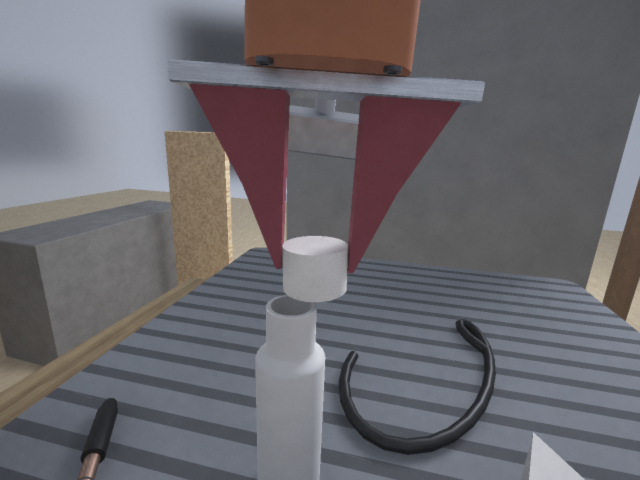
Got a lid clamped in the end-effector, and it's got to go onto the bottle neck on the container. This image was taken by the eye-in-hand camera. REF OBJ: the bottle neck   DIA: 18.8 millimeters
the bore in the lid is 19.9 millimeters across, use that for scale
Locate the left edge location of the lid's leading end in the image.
(283, 288)
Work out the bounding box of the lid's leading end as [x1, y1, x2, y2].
[283, 276, 346, 302]
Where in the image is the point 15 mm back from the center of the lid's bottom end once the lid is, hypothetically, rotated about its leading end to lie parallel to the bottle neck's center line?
(316, 251)
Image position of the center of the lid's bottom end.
(314, 288)
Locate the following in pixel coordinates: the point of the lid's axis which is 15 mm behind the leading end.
(315, 251)
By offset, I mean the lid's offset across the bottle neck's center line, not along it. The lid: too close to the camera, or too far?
Too far
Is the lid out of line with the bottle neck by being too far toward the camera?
No
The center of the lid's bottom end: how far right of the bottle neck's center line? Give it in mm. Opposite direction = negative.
+8.7
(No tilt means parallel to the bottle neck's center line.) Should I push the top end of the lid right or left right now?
Right
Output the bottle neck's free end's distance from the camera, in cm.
12.8 cm
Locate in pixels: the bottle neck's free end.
(291, 305)
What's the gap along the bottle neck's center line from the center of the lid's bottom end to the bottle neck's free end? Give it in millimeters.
4.3 mm
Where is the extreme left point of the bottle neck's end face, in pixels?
(266, 304)
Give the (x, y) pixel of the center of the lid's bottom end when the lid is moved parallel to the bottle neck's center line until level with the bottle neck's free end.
(314, 298)
